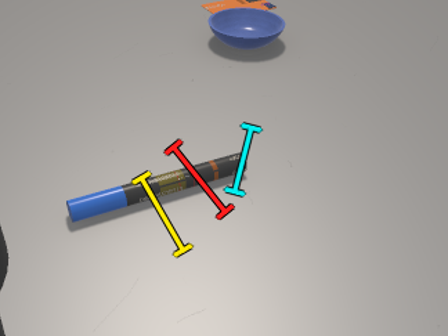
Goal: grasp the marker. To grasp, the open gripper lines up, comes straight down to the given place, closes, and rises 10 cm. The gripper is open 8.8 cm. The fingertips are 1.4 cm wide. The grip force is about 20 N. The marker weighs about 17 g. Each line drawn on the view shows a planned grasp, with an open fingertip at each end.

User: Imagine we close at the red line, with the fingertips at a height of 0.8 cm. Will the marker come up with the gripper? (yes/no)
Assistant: yes
